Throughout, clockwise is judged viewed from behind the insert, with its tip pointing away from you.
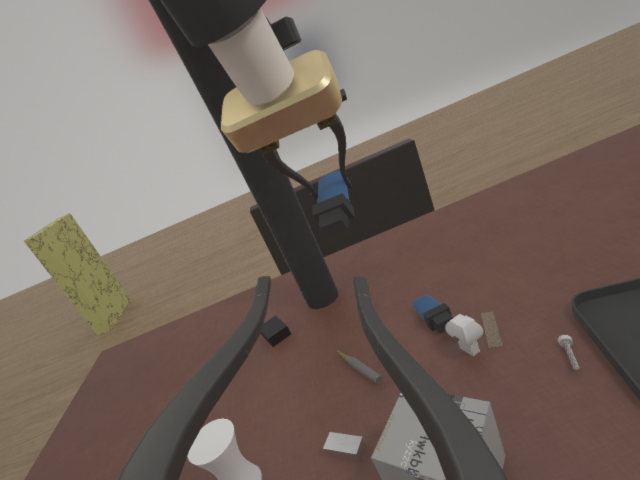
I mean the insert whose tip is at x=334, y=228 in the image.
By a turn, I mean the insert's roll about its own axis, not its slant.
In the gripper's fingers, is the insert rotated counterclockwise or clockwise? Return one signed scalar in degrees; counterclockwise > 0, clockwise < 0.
-6

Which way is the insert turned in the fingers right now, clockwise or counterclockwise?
clockwise
